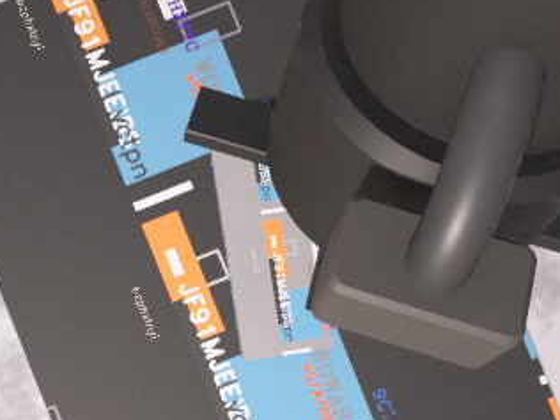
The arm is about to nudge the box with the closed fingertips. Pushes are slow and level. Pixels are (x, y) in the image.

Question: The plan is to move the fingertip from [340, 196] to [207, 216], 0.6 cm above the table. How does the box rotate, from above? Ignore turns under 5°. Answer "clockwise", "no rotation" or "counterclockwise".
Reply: counterclockwise
